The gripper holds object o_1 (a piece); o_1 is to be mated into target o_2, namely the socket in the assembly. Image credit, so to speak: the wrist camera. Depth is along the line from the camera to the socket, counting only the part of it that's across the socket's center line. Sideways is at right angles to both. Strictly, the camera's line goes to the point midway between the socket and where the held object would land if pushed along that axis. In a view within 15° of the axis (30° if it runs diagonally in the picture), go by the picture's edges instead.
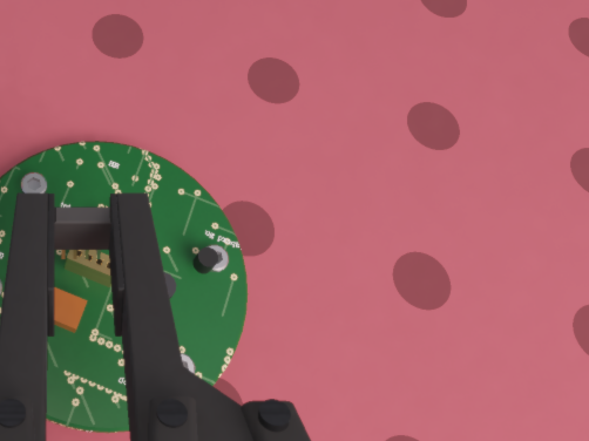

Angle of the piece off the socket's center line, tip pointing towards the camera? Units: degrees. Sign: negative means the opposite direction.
5
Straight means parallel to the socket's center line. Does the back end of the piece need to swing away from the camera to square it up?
No
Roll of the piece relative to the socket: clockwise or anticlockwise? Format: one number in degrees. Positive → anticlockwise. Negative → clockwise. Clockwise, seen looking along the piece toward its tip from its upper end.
21
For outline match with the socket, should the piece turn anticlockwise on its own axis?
No
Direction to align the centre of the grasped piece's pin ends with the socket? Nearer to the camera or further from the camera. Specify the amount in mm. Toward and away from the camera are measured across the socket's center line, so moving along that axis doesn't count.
3.5 mm further
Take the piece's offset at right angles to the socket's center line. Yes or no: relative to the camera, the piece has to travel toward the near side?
No
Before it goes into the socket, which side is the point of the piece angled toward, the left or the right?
It's angled toward the right.
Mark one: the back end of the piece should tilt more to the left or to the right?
right
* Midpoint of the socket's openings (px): (94, 259)
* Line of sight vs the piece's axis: 24°
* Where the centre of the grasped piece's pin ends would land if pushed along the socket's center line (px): (77, 268)
